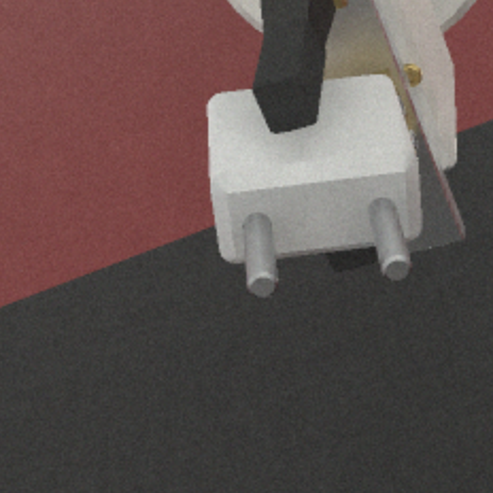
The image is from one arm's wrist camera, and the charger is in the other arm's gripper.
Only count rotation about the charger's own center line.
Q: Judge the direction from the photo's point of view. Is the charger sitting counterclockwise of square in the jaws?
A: no
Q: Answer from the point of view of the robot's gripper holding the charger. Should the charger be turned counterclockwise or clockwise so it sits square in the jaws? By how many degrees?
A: clockwise, 15.4°
